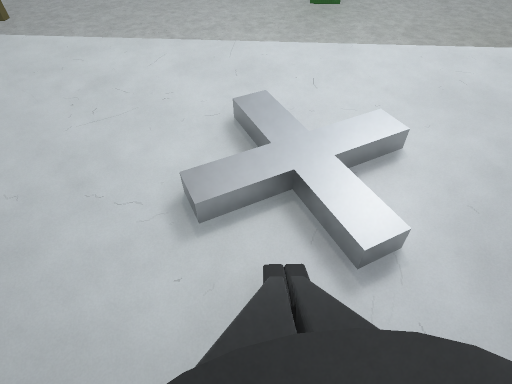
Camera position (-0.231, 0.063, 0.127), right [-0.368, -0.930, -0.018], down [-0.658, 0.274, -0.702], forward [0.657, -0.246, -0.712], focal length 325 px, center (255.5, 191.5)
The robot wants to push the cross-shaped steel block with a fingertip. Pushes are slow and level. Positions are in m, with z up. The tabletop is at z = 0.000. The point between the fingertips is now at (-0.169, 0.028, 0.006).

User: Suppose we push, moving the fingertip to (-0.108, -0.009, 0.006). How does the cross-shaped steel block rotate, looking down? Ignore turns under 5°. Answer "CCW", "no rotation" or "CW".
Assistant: no rotation

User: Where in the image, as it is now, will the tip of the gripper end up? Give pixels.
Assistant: (297, 164)
